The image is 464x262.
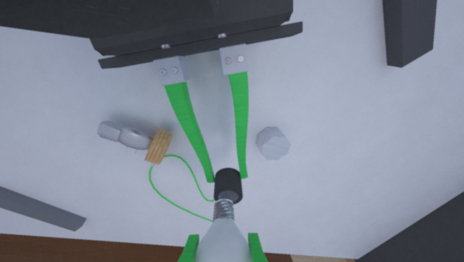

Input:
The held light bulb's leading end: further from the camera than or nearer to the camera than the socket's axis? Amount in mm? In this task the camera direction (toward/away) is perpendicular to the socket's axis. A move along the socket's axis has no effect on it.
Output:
Nearer, 0.8 mm

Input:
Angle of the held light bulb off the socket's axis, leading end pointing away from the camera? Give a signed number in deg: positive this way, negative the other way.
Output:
+1.2

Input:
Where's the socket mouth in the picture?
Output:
(228, 196)

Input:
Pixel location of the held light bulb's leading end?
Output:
(223, 204)

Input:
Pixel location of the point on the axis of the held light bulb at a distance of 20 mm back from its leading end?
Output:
(223, 228)

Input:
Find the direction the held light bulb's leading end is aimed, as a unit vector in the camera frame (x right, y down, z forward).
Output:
[-0.03, -0.54, 0.84]

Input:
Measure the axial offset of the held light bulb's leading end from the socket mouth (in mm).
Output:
7.7 mm

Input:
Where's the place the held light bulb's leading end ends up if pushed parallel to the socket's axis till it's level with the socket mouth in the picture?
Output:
(224, 196)
